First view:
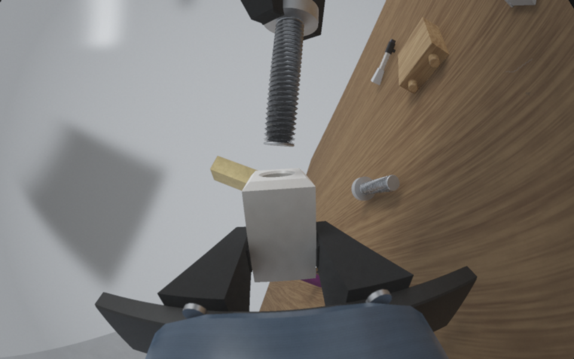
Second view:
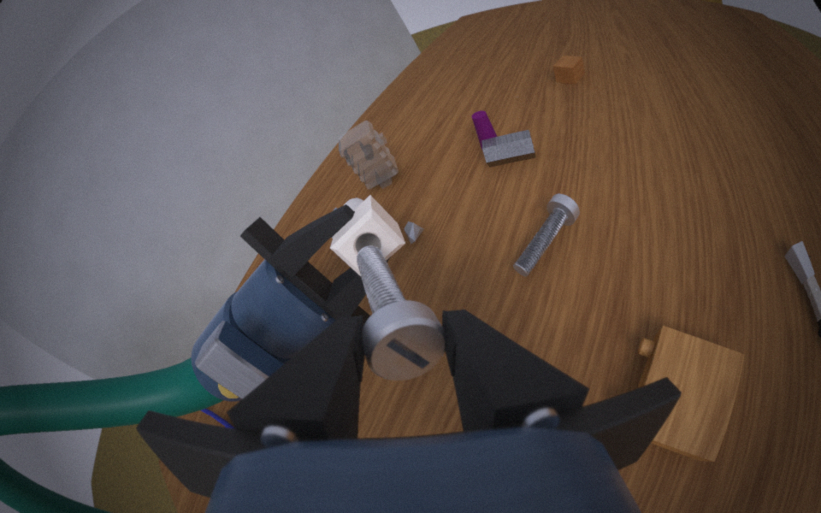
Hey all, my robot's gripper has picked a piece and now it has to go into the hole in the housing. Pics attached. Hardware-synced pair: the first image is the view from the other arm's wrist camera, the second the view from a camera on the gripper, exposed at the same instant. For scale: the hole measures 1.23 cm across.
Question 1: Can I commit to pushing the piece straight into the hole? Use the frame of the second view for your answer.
No. Tilt the piece's rear end 8° to the left and 4° nearer to the camera, pivoting on its tip. Move the piece 1.6 mm nearer to the camera. Then guide it straight in.

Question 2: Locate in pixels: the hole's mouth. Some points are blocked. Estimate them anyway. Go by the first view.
(277, 173)

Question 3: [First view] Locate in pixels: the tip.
(278, 145)

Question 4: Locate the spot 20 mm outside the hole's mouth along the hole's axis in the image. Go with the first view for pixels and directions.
(273, 120)

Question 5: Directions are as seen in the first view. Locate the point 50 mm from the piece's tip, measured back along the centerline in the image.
(289, 27)

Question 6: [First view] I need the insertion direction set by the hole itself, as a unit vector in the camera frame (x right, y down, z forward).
[0.06, 0.97, 0.22]

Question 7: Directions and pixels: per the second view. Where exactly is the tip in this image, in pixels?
(369, 257)

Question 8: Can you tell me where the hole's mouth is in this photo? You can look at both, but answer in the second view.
(368, 246)

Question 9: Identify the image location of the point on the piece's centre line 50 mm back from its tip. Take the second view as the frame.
(398, 328)

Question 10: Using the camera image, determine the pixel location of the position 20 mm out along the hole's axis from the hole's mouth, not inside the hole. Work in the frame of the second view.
(369, 262)

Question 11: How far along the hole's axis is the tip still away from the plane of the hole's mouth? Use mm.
10.6 mm

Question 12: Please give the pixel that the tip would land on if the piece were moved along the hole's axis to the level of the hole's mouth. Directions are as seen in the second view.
(369, 249)

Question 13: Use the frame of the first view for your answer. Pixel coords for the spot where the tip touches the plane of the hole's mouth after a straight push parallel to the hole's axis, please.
(280, 173)

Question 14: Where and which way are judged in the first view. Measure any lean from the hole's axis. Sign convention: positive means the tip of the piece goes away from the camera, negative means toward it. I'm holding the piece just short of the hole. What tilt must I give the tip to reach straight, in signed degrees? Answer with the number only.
4

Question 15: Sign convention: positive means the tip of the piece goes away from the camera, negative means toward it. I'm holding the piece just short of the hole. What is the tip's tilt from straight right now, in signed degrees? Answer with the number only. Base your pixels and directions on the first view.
-4
